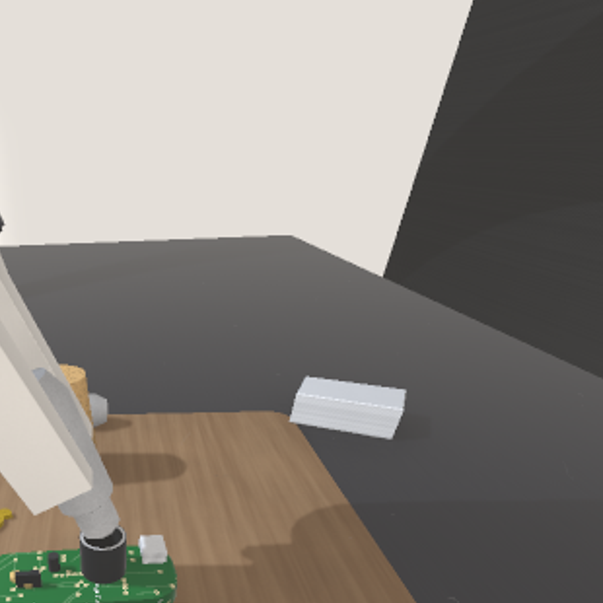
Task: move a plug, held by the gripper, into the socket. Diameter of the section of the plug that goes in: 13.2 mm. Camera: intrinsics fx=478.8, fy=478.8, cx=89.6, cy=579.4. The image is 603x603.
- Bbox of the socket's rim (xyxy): [83, 524, 122, 548]
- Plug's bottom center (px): (103, 529)

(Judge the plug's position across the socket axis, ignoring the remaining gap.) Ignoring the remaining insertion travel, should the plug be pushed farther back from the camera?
Yes.

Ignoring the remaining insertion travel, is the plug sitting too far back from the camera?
No.
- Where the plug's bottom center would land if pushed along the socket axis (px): (103, 539)
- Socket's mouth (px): (102, 535)
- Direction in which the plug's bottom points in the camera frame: [0.40, 0.67, 0.63]
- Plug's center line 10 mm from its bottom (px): (91, 506)
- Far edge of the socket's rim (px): (102, 524)
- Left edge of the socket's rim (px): (83, 536)
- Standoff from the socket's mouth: 4.0 mm
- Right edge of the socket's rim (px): (122, 535)

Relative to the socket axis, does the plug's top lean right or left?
Left

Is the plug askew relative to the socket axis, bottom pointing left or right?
Right
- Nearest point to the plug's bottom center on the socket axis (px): (102, 526)
